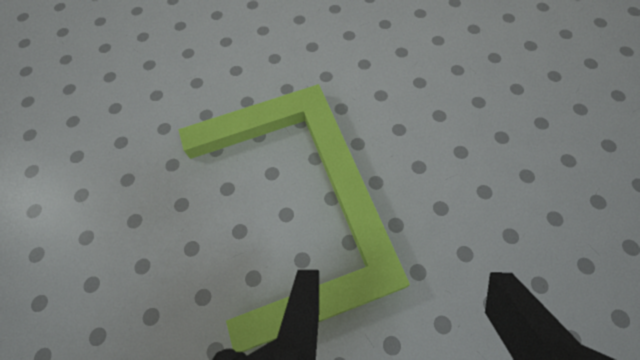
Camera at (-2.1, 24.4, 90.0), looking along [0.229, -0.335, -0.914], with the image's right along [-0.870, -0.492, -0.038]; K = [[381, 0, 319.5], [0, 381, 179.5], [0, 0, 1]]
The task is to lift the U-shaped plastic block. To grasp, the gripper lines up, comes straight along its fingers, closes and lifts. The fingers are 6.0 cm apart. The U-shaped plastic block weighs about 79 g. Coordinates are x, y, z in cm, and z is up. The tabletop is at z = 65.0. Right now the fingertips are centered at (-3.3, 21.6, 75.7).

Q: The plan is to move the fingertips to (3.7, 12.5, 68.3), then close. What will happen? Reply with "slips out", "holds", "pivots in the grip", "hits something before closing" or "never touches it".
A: never touches it
